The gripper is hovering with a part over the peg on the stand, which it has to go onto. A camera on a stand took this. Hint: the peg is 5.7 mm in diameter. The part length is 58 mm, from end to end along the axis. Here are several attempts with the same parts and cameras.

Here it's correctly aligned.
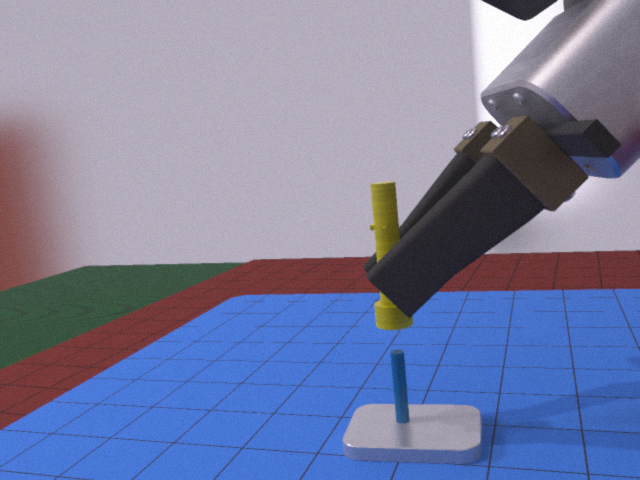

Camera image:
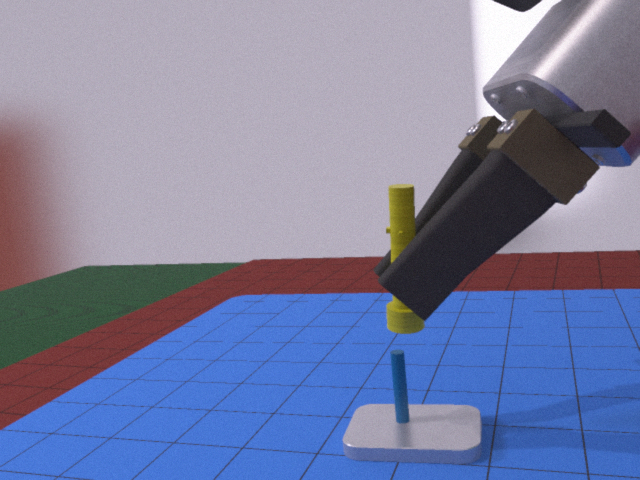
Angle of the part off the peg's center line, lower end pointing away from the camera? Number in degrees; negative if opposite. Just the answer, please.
6
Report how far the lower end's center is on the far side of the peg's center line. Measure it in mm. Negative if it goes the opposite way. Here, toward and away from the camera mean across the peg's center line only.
-0.4
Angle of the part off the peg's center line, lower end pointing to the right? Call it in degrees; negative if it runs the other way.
-2
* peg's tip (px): (397, 351)
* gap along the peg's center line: 10.4 mm

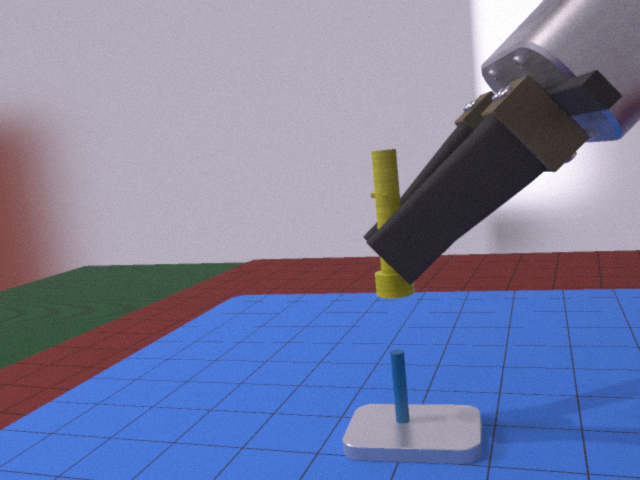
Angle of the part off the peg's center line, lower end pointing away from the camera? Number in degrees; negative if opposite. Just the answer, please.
-2
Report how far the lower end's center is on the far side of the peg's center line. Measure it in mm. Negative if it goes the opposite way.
0.2
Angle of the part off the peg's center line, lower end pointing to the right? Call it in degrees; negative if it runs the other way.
0
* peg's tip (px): (397, 351)
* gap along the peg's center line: 24.0 mm

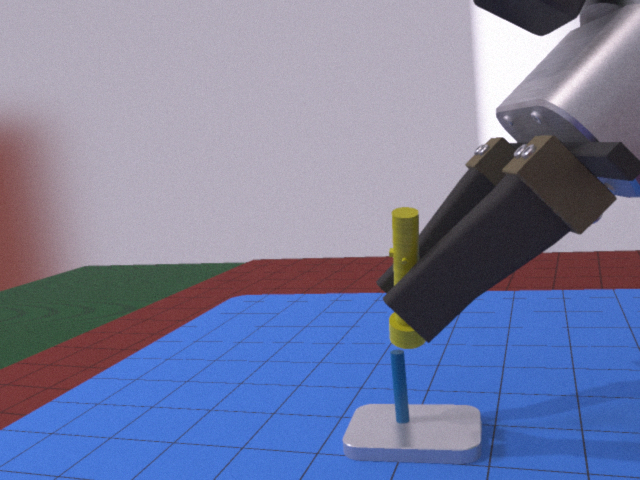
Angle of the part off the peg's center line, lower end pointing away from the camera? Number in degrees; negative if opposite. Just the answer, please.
20
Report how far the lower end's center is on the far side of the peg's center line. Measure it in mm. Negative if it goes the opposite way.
2.3
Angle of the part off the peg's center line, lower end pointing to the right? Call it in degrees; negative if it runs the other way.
-2
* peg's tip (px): (397, 351)
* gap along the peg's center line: 4.9 mm
